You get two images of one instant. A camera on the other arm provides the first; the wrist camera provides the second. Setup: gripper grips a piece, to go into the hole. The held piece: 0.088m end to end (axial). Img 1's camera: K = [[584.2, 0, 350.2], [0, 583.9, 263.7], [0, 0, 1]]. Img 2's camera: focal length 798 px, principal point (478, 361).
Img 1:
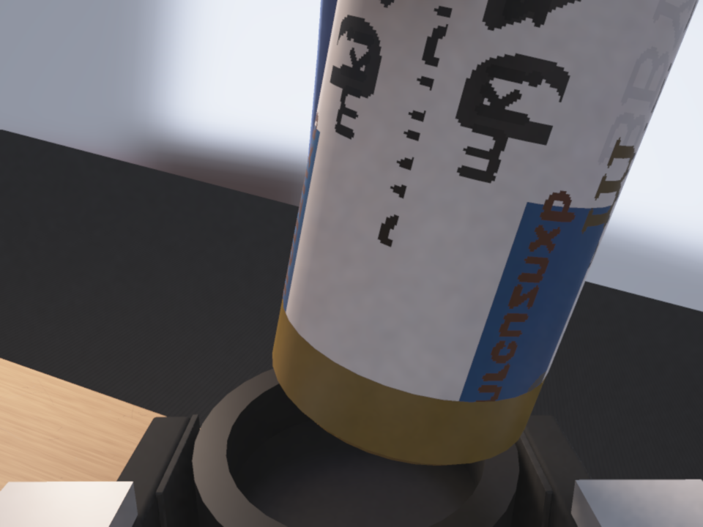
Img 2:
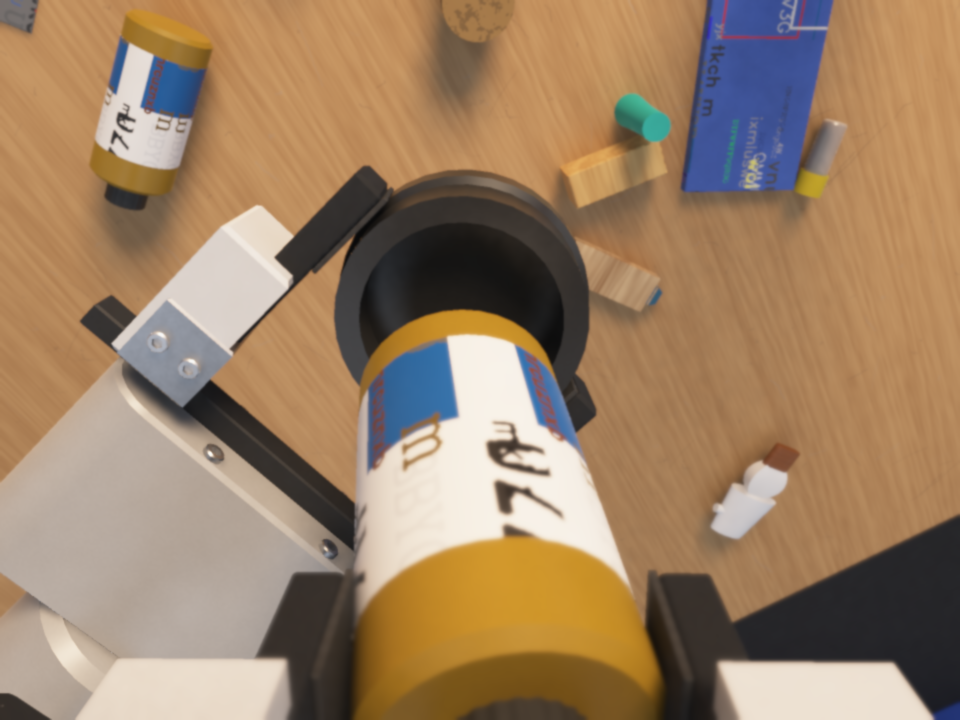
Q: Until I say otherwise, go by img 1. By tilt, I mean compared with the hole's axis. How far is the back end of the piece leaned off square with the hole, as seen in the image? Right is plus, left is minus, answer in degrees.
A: 11°
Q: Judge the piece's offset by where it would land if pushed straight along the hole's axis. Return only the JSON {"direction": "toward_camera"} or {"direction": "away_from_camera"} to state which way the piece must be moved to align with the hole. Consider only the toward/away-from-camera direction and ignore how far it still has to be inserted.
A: {"direction": "away_from_camera"}
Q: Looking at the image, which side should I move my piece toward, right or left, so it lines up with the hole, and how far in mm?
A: Left, 6.3 mm
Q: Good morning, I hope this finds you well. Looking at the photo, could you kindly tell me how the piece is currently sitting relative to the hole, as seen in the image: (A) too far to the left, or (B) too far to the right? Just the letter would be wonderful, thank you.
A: B
